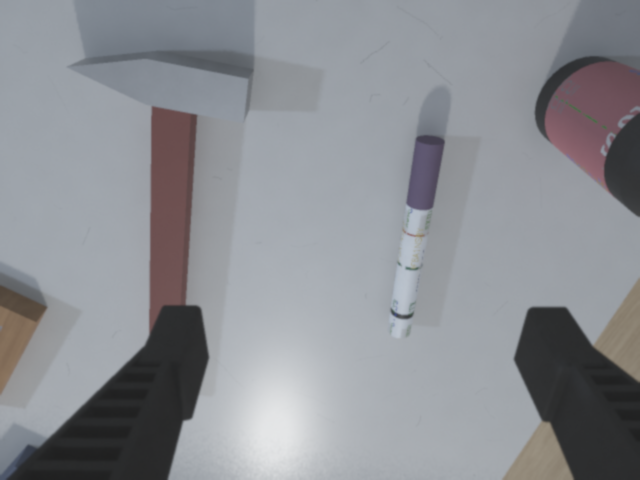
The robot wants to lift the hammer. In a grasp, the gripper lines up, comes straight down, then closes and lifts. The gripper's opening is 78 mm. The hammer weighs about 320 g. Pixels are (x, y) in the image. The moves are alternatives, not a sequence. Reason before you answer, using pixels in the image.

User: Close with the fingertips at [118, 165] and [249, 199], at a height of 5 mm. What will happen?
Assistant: Way in: clear.
The fingers overlap it by 12 mm from their tips.
Width at the pads: 22 mm
Once gripped, the pads press on it head-on.
Weight: about 320 g
Center of mass: [178, 118], 40 mm horizontally from the middle of where it's gripped
The pads can hold that.
Answer: It's held firmly, and lifts cleanly.

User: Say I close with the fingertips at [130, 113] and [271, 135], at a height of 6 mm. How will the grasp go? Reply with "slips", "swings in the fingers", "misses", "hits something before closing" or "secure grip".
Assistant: Way in: clear.
The fingers overlap it by 11 mm from their tips.
Width at the pads: 20 mm
Once gripped, the pads press on it head-on.
Weight: about 320 g
Center of mass: [178, 118], 4 mm horizontally from the middle of where it's gripped
The pads can hold that.
Answer: secure grip

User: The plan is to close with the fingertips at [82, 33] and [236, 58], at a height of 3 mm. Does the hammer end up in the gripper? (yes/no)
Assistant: Way in: a finger hits the hammer at [245, 87].
Answer: no

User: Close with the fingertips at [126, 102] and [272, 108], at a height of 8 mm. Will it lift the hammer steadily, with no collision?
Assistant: Way in: clear.
The fingers overlap it by 15 mm from their tips.
Width at the pads: 52 mm
Once gripped, the pads press on it about 10° from head-on.
Weight: about 320 g
Center of mass: [178, 118], 12 mm horizontally from the middle of where it's gripped
The pads can hold that.
Answer: Yes.

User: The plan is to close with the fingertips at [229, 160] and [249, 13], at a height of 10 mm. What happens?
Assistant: Way in: clear.
The fingers overlap it by 13 mm from their tips.
Width at the pads: 22 mm
Once gripped, the pads press on it head-on.
Weight: about 320 g
Center of mass: [178, 118], 37 mm horizontally from the middle of where it's gripped
The pads can hold that.
Answer: It's held firmly, and lifts cleanly.

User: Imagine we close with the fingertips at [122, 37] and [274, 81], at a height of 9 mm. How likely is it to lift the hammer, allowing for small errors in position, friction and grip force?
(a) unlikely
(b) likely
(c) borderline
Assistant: Way in: clear.
The fingers overlap it by 13 mm from their tips.
They meet a corner or a slope.
That's too steep for friction to hold.
Answer: a
